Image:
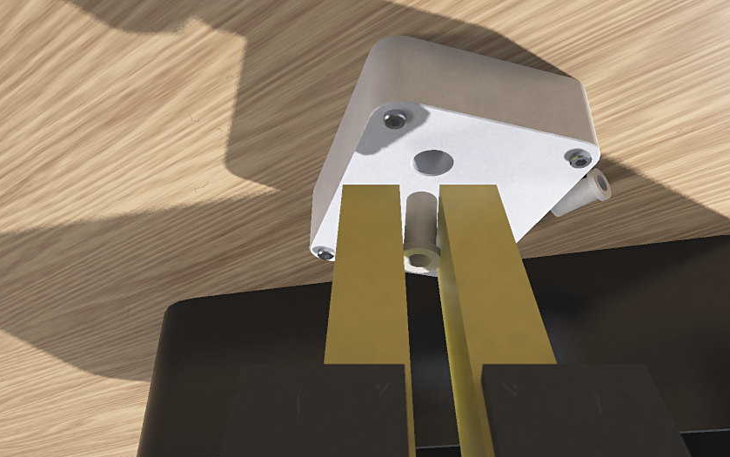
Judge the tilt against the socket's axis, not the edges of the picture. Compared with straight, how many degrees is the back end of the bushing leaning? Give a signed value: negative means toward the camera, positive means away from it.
-5°
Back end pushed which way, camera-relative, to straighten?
Away from the camera.
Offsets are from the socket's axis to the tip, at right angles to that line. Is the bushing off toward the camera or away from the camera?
away from the camera
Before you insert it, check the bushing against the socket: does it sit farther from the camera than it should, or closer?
Farther
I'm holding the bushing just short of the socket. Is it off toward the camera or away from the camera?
It's off away from the camera.
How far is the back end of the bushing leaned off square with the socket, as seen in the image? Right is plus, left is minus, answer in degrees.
-4°
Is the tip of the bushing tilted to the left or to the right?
The tip is tilted to the right.
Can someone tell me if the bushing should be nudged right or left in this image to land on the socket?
It should be nudged right.
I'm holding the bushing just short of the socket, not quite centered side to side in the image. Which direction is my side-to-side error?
Leftward.
